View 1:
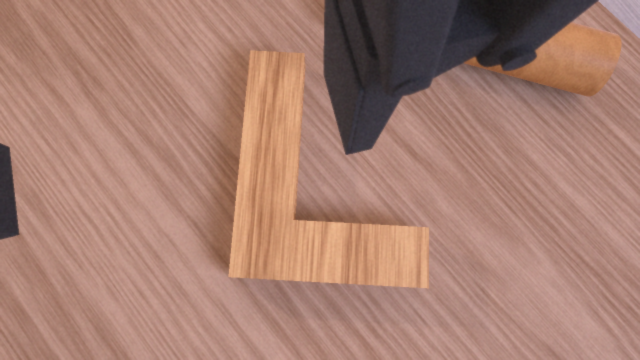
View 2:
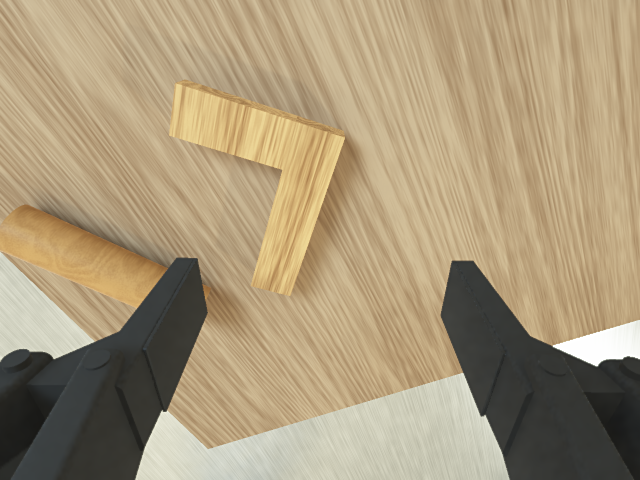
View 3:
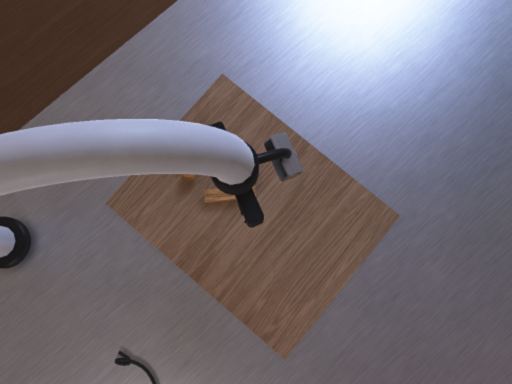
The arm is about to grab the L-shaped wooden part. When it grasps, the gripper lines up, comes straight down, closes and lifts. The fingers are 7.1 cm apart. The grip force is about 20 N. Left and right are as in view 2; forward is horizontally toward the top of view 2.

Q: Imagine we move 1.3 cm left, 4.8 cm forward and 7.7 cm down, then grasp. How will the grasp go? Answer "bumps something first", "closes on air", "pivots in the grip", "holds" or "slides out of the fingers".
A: bumps something first

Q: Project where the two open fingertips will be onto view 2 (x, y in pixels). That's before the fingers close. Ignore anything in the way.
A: [206, 78] and [380, 78]
